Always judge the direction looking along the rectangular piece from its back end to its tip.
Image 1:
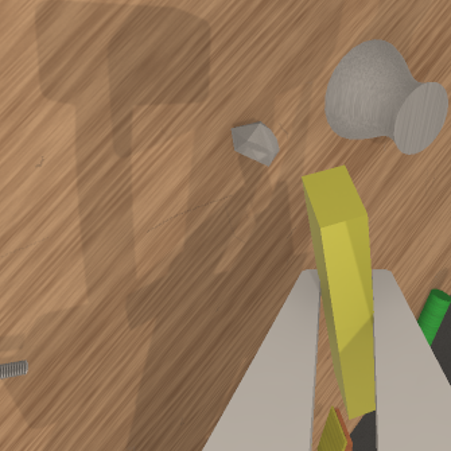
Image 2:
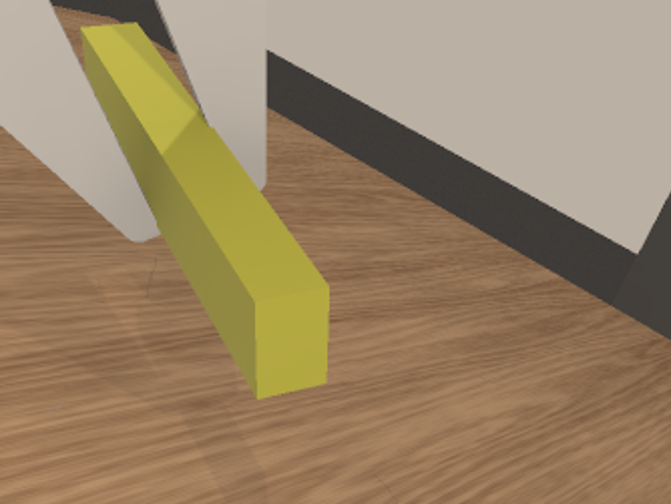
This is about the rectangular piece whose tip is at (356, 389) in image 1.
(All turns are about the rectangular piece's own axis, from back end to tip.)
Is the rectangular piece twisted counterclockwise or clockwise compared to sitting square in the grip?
Counterclockwise
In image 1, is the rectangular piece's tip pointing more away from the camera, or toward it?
Away
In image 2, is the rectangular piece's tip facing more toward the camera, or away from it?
Toward
